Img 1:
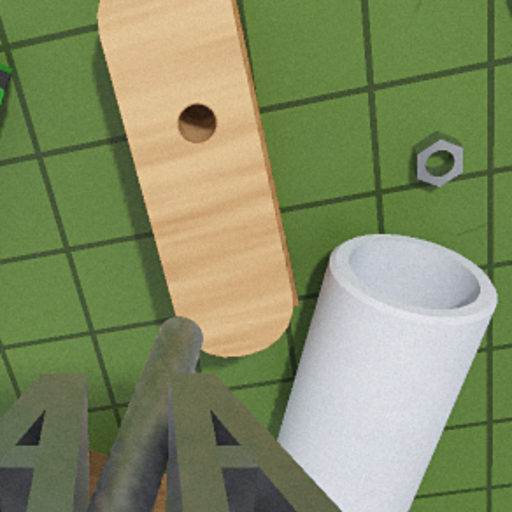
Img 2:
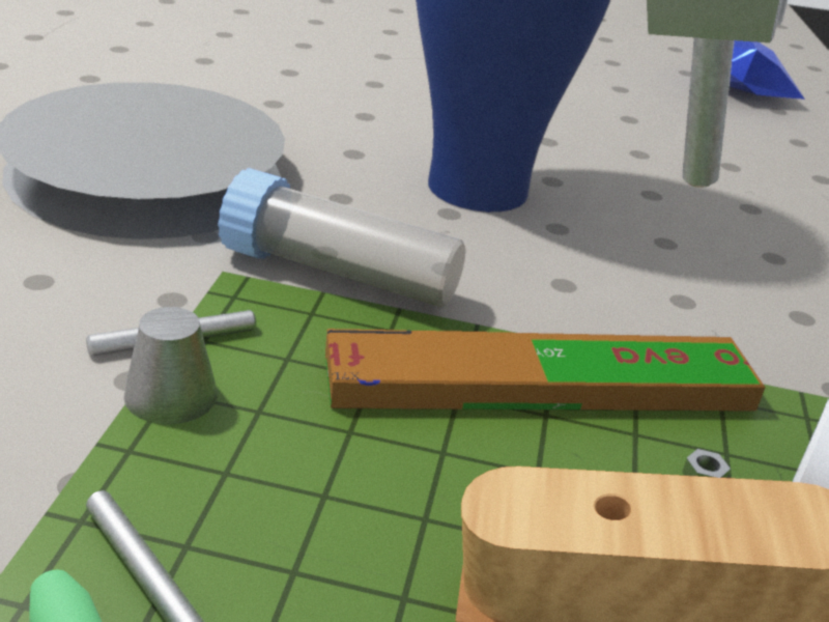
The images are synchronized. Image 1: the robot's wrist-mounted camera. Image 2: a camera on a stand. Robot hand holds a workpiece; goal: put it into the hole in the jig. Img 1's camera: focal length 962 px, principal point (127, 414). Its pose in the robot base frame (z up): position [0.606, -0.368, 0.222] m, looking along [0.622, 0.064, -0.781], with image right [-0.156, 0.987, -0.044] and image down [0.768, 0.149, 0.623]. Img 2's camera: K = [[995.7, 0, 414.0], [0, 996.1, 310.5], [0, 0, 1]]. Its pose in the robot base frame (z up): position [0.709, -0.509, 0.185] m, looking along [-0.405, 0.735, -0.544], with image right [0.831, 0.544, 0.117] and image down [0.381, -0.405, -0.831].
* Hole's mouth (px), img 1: (197, 124)
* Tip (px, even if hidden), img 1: (181, 335)
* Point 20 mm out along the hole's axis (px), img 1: (194, 150)
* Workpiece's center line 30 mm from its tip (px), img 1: (139, 456)
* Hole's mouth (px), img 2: (613, 506)
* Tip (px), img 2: (700, 180)
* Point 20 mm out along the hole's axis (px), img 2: (619, 430)
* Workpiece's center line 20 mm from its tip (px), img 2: (711, 66)
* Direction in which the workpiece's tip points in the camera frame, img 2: [0.09, 0.79, 0.60]
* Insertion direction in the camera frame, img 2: [0.05, 0.85, 0.53]
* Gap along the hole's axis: 75 mm
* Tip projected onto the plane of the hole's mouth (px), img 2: (662, 517)
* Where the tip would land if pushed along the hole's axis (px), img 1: (196, 176)

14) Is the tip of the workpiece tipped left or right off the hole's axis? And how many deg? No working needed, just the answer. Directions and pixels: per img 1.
Right, 6 deg

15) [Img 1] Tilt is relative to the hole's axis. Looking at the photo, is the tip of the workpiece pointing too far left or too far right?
It's pointing too far right.

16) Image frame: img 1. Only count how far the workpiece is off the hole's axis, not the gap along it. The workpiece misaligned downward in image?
Yes

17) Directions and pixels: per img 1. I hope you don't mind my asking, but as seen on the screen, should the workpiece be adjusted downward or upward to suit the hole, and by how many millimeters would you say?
Upward, 10 mm
